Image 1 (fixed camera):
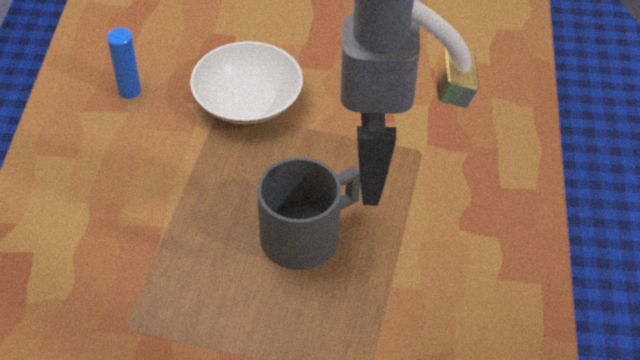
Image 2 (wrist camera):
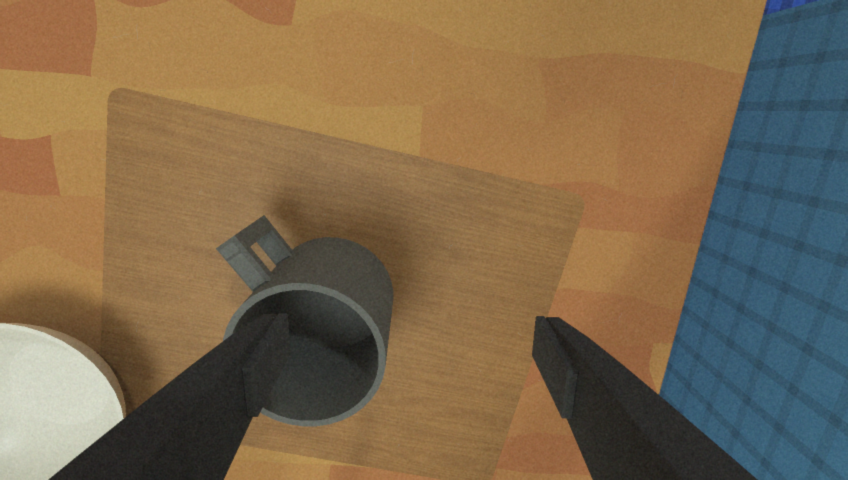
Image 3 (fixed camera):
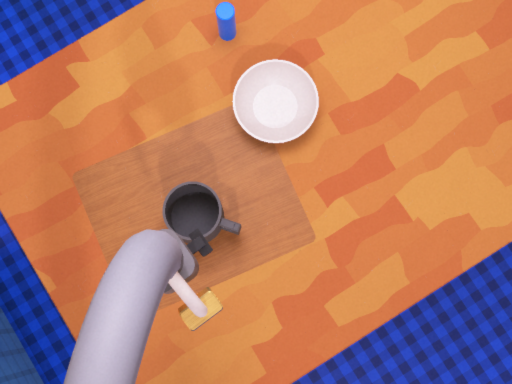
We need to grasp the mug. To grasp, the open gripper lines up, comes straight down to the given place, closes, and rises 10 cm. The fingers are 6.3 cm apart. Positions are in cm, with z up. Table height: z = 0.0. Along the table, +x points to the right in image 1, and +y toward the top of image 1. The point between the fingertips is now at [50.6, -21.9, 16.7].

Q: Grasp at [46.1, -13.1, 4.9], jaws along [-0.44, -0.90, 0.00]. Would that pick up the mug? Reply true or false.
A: true
